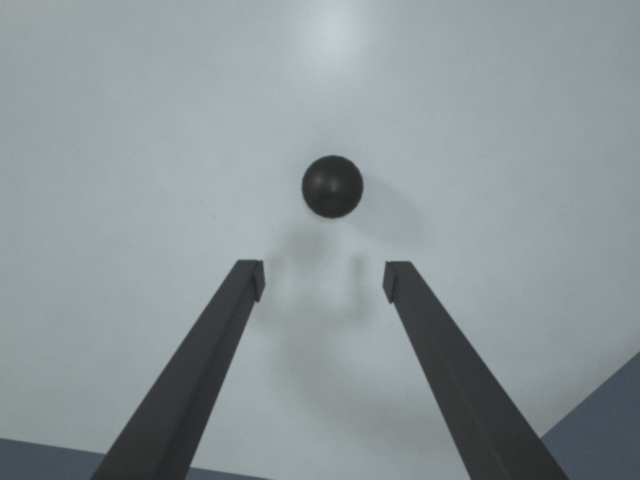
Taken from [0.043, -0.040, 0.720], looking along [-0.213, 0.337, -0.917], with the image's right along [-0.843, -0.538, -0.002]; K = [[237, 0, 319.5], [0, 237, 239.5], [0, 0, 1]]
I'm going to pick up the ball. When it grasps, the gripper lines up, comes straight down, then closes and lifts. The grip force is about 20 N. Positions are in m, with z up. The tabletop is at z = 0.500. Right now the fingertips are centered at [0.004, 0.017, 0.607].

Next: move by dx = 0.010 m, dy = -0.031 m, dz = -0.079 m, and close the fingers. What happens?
It's held firmly, and lifts cleanly.

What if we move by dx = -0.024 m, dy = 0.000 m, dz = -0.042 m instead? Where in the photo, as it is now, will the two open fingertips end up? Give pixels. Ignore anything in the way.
[305, 258] and [395, 259]

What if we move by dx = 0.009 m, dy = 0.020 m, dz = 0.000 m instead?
[234, 290] and [349, 292]

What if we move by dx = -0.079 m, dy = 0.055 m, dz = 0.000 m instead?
[329, 381] and [423, 382]

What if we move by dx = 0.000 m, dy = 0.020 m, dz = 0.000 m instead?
[248, 297] and [362, 298]
